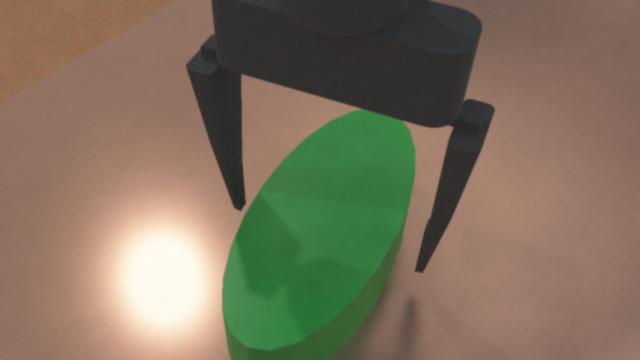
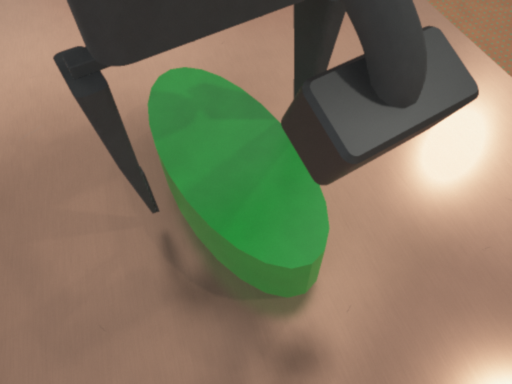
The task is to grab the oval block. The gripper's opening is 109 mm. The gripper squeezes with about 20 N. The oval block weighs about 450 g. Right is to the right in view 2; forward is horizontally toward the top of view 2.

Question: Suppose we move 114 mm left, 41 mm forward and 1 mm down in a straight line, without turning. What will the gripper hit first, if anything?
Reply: The oval block
